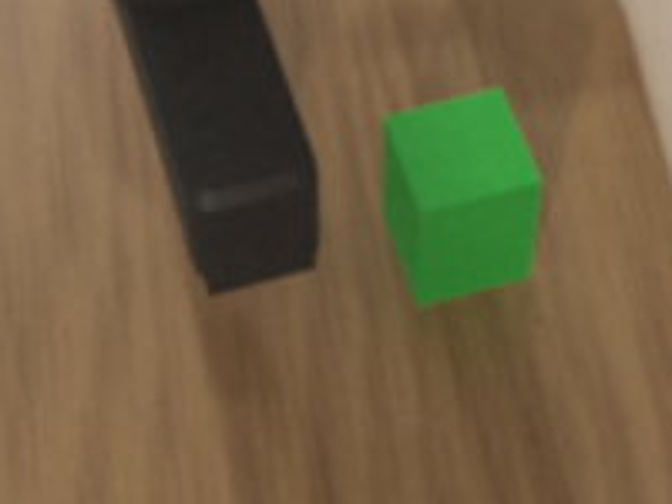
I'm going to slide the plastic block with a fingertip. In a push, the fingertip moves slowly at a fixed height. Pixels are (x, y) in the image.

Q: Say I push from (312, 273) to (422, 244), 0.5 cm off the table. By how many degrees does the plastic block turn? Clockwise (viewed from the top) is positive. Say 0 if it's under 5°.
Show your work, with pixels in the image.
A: In the image, it goes mostly right.
The center of mass is at (458, 198). Projected to the push's height, it's at (455, 235).
The push's line passes through the center of mass.
Pushing right, through the center of mass, slides it with almost no turn.
Answer: 0
